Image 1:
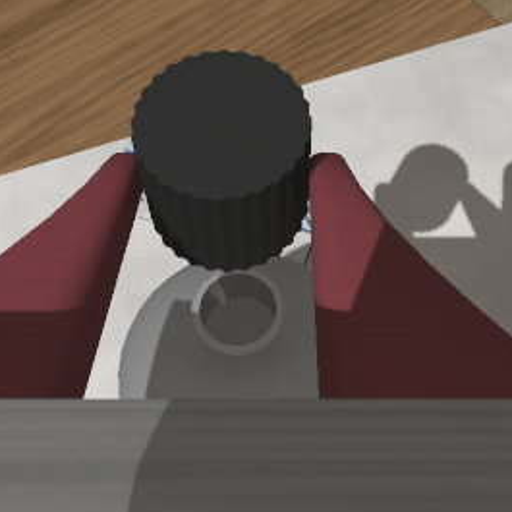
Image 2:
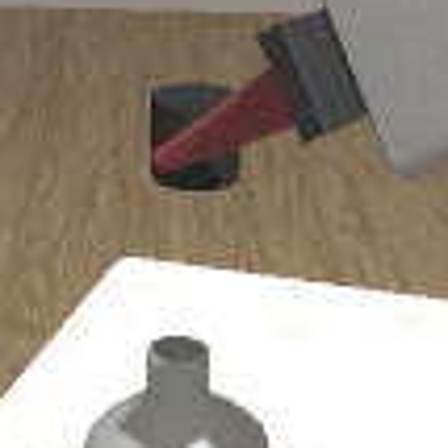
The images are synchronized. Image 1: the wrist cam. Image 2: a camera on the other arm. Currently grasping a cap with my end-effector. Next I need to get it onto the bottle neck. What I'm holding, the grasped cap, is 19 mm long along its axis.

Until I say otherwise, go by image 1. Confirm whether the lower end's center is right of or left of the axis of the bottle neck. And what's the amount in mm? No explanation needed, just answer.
0.4 mm right

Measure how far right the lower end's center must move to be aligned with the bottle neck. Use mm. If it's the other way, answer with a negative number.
-0.4

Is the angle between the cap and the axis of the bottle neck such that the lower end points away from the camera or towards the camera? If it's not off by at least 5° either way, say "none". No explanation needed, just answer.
none

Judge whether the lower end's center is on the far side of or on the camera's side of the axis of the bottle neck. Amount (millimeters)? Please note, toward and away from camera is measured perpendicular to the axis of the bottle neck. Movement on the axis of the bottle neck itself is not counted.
4.5 mm to the camera's side

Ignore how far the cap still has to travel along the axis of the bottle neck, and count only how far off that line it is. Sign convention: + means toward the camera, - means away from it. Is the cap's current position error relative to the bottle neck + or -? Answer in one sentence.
The error is +.
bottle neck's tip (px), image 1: (237, 308)
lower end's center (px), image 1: (229, 199)
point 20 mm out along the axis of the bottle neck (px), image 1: (232, 259)
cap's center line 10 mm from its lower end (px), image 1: (225, 159)
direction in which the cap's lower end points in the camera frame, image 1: [0.00, 0.57, 0.82]
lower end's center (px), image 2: (195, 175)
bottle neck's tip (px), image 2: (177, 349)
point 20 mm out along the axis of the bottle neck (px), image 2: (177, 278)
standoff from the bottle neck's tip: 47.4 mm
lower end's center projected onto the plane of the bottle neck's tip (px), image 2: (193, 352)
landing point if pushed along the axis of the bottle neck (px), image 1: (242, 332)

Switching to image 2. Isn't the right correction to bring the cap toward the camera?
No

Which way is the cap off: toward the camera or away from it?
Toward the camera, 1.8 mm.
